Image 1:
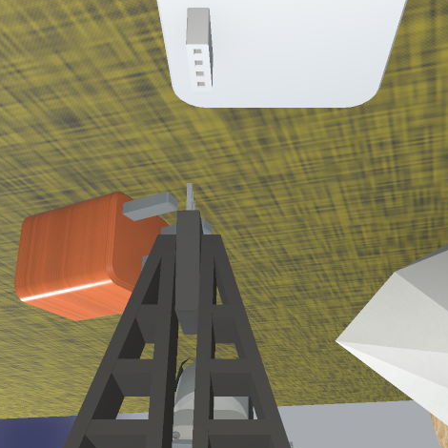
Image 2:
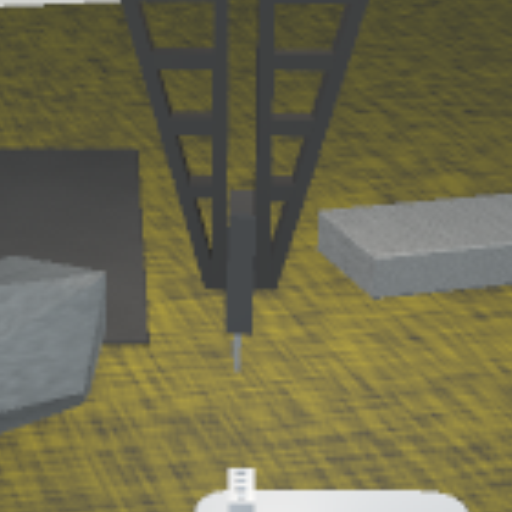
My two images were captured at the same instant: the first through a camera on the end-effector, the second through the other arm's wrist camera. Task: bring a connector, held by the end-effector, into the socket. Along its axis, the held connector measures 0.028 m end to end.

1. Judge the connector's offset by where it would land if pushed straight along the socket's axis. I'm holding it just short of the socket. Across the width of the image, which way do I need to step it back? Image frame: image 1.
To the right.

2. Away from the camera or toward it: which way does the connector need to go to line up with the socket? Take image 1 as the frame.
toward

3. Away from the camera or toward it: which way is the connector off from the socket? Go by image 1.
away

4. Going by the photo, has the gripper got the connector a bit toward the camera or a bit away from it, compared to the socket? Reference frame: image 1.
A bit away from the camera, 6.7 mm.
